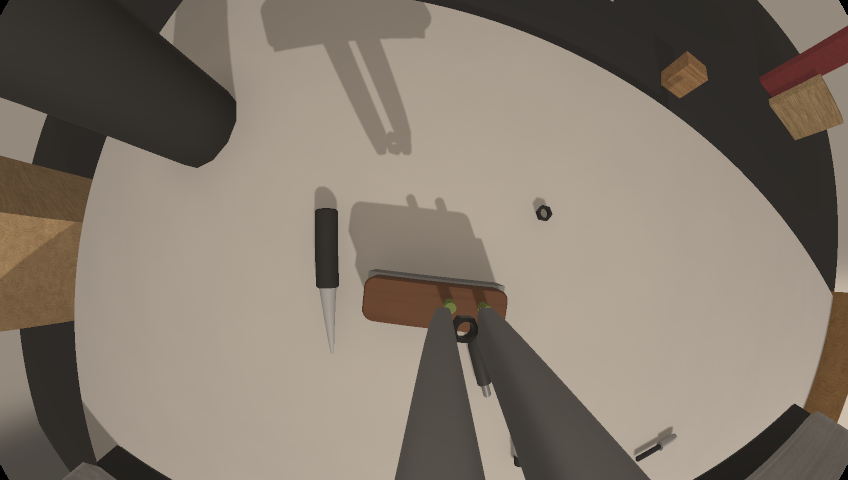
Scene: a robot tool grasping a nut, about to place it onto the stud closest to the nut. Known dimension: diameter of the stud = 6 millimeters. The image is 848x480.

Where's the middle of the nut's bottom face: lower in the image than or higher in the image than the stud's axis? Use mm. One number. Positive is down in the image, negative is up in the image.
2.2

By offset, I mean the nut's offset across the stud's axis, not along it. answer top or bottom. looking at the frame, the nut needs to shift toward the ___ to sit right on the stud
top

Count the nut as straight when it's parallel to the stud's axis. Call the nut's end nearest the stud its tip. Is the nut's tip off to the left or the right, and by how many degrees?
The left, 11°

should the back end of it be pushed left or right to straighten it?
left

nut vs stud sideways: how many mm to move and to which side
2.3 mm, left
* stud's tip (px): [450, 308]
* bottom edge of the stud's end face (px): [450, 314]
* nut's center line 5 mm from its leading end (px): [465, 330]
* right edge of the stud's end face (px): [456, 308]
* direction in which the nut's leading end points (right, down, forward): [-0.18, 0.03, 0.98]

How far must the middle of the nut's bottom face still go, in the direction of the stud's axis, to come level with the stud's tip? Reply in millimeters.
Unclear from nearly end-on: probably 27 to 43 mm. A look from the side would settle it.
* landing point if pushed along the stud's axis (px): [455, 312]
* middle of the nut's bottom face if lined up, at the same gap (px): [456, 321]
